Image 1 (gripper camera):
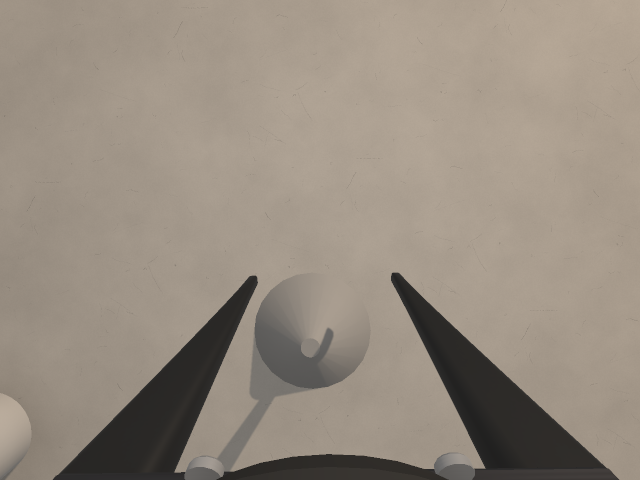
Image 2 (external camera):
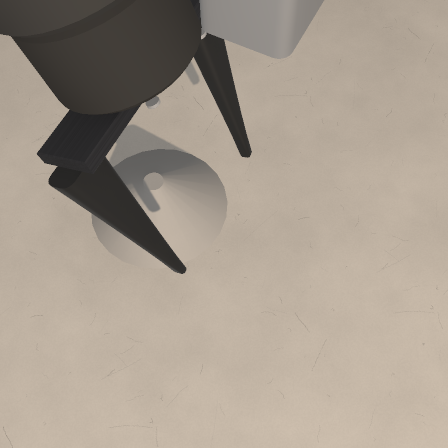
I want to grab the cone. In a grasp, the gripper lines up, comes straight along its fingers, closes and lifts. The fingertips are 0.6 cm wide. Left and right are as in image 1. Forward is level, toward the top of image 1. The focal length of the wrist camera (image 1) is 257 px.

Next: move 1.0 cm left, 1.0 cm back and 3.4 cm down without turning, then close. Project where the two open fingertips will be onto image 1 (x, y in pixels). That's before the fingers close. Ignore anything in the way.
(254, 286) and (360, 283)

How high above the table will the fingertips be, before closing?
0.9 cm

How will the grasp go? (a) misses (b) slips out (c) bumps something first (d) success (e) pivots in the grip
a

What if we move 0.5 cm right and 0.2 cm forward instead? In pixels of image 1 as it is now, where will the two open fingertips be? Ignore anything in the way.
(268, 276) and (401, 273)

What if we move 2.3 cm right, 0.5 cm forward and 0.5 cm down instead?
(304, 268) and (433, 265)
